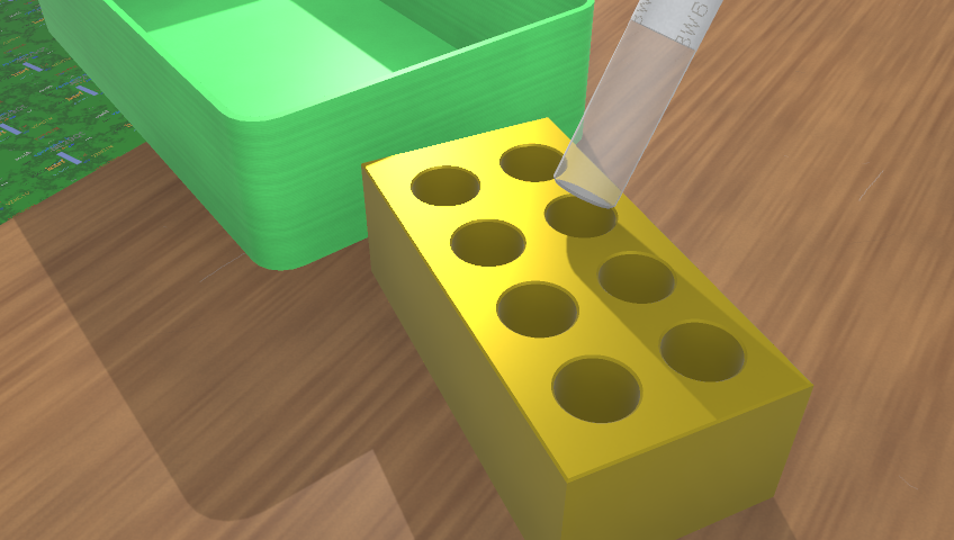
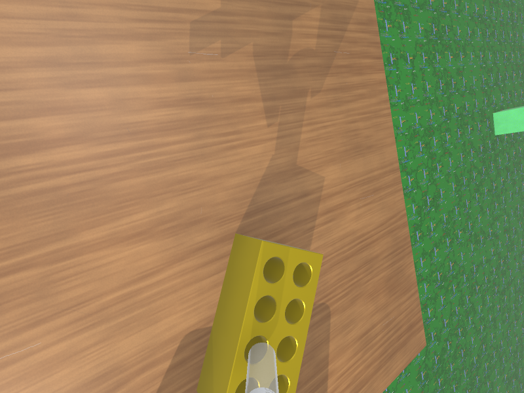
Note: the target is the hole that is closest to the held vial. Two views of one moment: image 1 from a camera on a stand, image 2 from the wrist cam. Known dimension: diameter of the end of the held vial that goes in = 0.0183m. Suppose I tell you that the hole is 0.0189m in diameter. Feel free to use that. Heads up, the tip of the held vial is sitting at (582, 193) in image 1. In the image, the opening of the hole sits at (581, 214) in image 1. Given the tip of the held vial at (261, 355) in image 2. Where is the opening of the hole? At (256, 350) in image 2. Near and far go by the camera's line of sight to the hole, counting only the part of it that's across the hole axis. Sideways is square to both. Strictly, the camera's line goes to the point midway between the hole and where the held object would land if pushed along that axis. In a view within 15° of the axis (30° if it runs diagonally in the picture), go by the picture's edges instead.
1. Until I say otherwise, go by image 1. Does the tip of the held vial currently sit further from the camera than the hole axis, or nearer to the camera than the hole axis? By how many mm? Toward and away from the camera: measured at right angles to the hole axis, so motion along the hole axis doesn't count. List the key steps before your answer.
Image 1: leading end at (582, 193), hole at (581, 214)
Image 2: leading end at (261, 355), hole at (256, 350)
Let g be the gap along the axis, d the offset away from image 1's camera, and s the offset to the right in image 1
s ≈ 0.0 mm
In image 1 it looks 5.6 mm out along the axis: 0.8 g + 0.6 d = 5.6
In image 2 it looks 0.2 mm across the axis (down is positive): 1.0 d - 0.02 s = 0.2
Solving: g = 6.8 mm, d = 0.2 mm
So: 0.2 mm further
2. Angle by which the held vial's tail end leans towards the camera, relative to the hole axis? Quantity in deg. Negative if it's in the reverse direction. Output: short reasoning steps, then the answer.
If it were straight, the held vial would be seen about 54° from end-on
It's seen about 80° from end-on
Its tail end leans 80 - 54 = 26° further from the camera, so its leading end points nearer to the camera
So: -26
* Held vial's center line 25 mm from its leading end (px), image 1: (626, 107)
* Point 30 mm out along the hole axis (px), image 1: (590, 118)
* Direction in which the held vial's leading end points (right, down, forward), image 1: [-0.42, 0.86, 0.29]
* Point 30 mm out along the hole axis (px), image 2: (282, 373)
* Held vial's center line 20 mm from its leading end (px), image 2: (261, 374)
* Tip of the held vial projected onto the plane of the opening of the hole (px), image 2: (256, 350)
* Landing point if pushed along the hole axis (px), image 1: (580, 214)
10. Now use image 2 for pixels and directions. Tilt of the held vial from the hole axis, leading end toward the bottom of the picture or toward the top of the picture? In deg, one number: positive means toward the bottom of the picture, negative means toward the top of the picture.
-23
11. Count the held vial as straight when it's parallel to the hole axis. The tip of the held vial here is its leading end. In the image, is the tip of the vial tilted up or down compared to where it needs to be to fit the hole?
up
